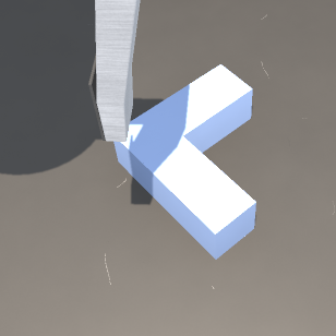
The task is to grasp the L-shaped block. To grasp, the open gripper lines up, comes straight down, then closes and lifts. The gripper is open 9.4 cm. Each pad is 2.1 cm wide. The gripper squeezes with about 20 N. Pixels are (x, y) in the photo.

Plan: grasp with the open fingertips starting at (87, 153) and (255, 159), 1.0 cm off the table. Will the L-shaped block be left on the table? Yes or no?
No
